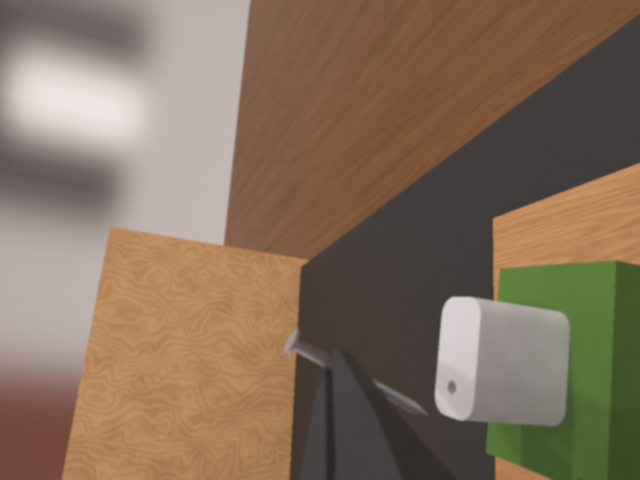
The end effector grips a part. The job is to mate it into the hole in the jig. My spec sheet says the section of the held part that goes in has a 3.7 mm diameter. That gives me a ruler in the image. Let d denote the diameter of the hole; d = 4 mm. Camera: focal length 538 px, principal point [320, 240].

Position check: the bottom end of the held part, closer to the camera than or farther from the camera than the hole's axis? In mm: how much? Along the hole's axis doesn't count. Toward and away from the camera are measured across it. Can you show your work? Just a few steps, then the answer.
Tip at [427, 414], hole at [451, 387]
Gap along the axis ≈ 1.5 mm
Pushed straight in, it lands at [431, 415]
Its miss has a component of 19.8 px farther from the camera
Scale that way ≈ 2.03 px/mm
Offset = 19.8 / 2.03 = 9.8 mm
Final answer: 9.8 mm farther
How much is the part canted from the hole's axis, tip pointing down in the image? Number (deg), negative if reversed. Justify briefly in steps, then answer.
Tip at [427, 414]
30 mm back along its center line: [341, 369]
If it were straight, that would be at [334, 408]
The difference has a component of 40.3 px up in the image
At about 3.7 px/mm, that's 40.3 / 3.7 = 10.9 mm
Its back end leans asin(10.9 / 30) = 21° that way, so its tip points down in the image
Final answer: 21
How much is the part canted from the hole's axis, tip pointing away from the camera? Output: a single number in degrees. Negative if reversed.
-3
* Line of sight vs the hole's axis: 54°
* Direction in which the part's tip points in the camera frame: [0.85, 0.49, 0.18]
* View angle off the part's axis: 61°
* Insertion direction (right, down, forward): [0.92, 0.17, 0.35]
